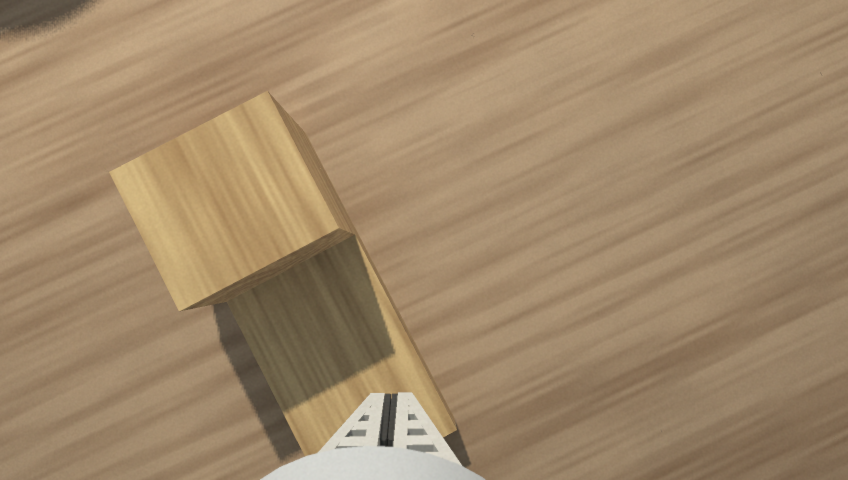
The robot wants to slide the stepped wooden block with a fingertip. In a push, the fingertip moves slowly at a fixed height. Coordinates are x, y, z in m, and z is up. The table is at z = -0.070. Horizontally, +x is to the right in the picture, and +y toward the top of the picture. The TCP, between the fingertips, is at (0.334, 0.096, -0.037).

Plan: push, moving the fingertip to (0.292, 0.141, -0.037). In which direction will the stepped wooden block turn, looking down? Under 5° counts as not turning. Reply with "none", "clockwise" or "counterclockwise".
none
